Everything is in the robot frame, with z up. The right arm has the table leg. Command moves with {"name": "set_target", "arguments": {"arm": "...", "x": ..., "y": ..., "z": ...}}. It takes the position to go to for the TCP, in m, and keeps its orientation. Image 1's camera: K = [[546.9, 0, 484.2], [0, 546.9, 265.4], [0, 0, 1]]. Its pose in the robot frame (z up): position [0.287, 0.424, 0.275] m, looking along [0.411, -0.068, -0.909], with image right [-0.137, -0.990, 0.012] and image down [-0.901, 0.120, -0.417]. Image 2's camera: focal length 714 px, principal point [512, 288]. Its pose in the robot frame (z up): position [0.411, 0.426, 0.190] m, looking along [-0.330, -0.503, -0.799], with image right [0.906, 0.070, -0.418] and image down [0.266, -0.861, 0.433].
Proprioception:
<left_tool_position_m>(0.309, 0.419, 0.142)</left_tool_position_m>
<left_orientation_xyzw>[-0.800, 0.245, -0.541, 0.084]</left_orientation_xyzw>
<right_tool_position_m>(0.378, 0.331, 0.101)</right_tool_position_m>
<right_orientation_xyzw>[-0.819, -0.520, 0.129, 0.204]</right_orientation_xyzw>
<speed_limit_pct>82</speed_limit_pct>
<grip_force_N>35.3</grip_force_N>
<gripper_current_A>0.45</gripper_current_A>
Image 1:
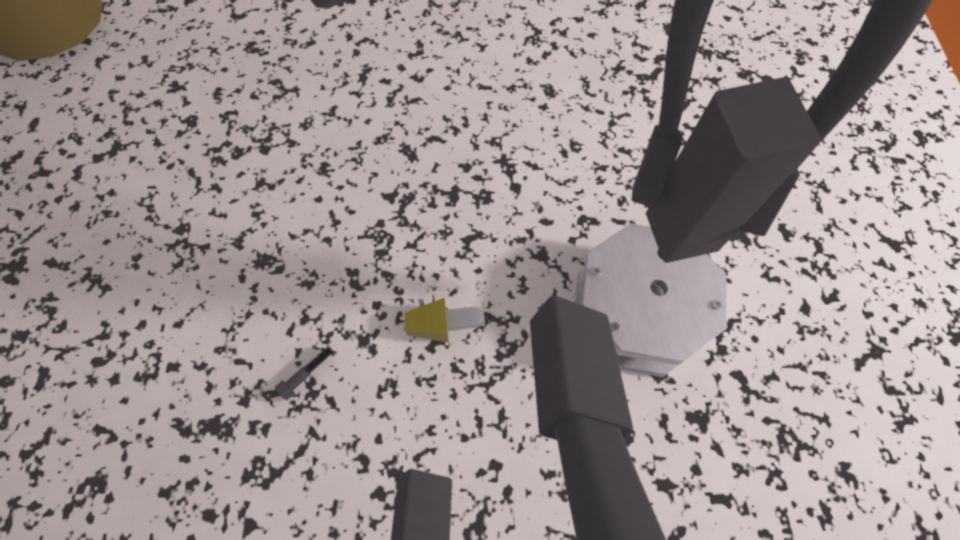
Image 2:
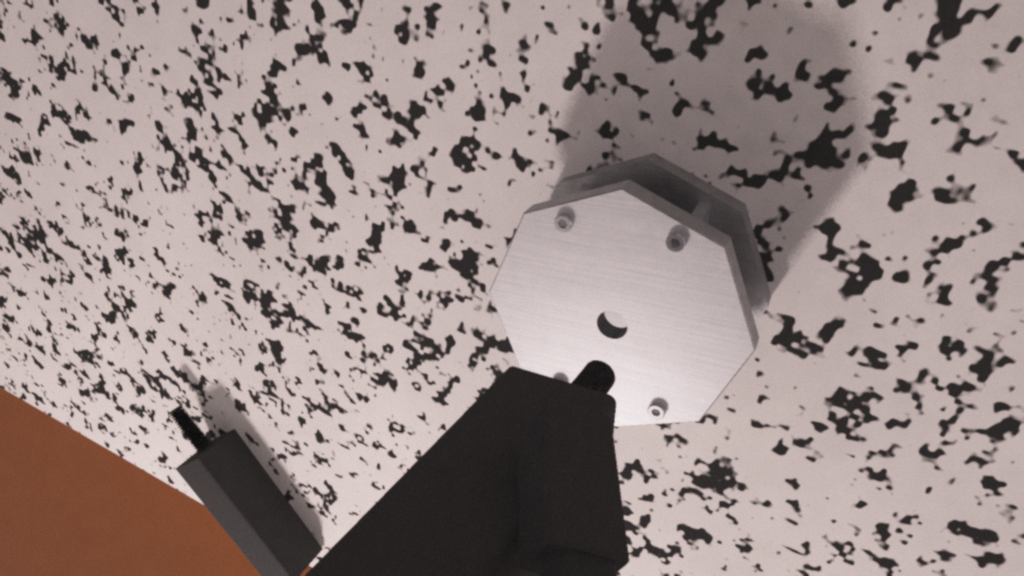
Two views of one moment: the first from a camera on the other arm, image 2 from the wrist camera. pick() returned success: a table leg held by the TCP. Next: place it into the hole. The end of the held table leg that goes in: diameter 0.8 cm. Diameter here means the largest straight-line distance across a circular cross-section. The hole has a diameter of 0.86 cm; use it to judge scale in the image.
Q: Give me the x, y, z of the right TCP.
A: (0.378, 0.331, 0.101)
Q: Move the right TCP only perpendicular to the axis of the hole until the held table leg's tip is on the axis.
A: {"name": "set_target", "arguments": {"arm": "right", "x": 0.372, "y": 0.327, "z": 0.101}}
